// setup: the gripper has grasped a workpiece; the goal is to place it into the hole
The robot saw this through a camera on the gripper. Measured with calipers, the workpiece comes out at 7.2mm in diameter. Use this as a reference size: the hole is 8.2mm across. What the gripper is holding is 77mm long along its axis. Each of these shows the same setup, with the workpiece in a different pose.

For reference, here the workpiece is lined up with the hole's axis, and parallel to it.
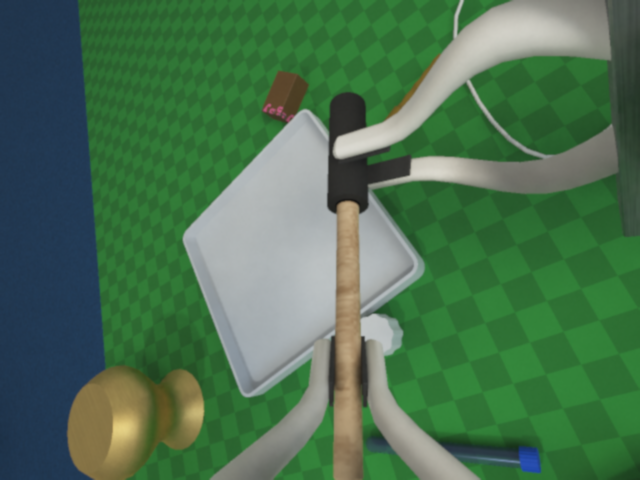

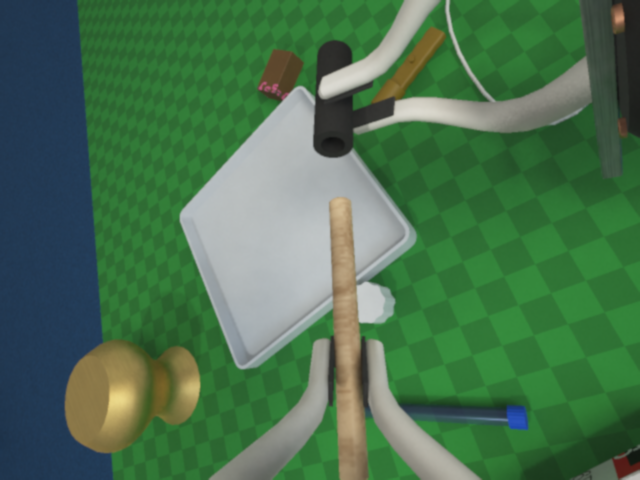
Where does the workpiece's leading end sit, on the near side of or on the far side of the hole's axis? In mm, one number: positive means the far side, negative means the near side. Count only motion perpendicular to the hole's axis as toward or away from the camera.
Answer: 2.9
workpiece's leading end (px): (340, 201)
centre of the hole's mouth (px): (333, 145)
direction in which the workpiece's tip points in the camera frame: [-0.03, -0.92, 0.38]

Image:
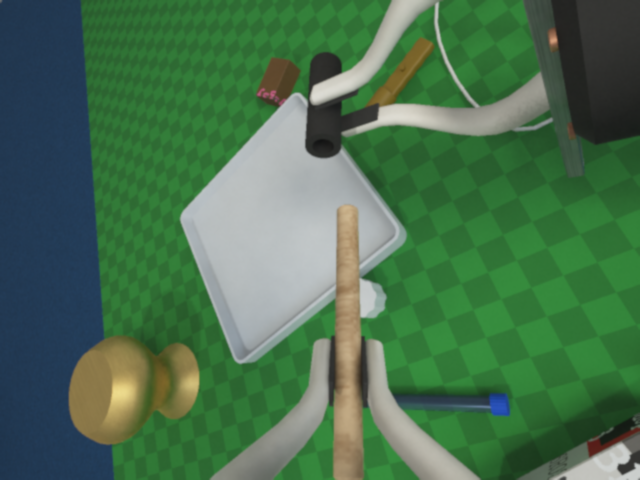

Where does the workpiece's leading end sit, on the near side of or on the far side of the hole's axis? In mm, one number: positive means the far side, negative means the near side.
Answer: -2.2
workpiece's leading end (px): (347, 209)
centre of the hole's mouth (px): (323, 146)
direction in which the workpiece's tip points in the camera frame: [0.03, -0.87, 0.50]

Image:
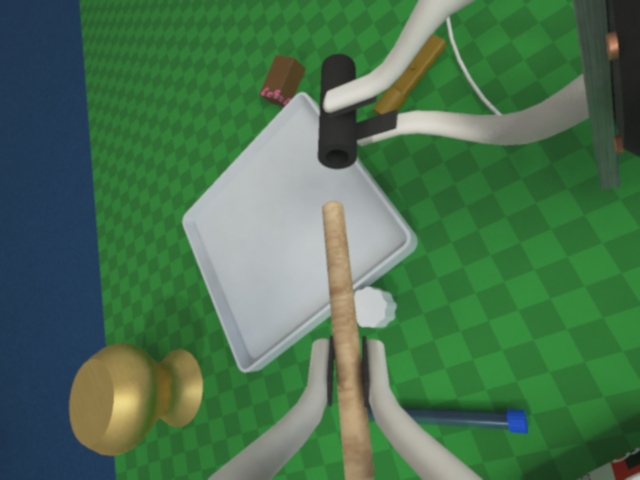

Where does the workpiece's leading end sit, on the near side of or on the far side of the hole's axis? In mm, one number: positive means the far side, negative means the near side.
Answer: 1.5
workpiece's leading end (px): (332, 206)
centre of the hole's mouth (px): (337, 157)
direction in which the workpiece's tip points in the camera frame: [-0.07, -0.89, 0.45]

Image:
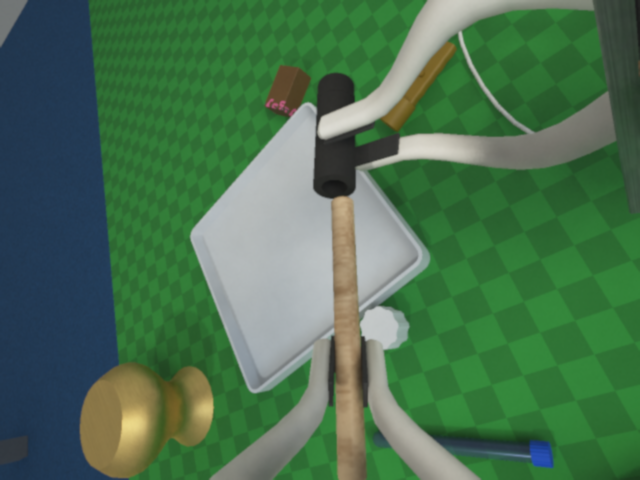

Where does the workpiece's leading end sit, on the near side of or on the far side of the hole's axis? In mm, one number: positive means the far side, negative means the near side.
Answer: 2.0
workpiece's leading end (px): (342, 200)
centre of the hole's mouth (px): (334, 187)
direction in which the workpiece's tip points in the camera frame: [-0.01, -0.93, 0.37]

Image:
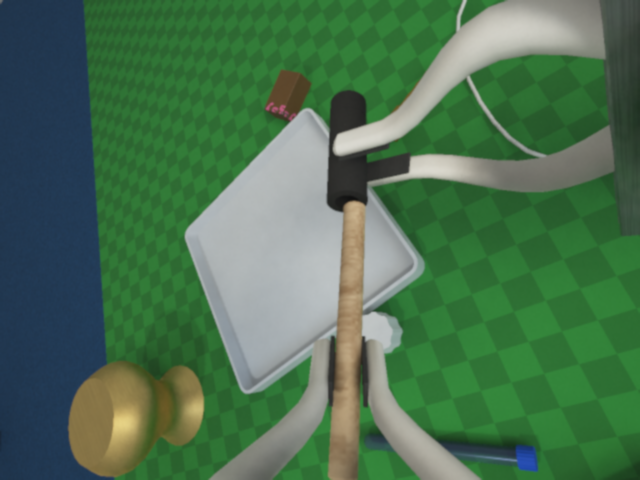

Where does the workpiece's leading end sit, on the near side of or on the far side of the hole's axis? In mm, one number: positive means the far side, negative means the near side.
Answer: -0.6
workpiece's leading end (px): (354, 206)
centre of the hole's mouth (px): (347, 202)
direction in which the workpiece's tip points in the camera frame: [0.08, -0.89, 0.45]
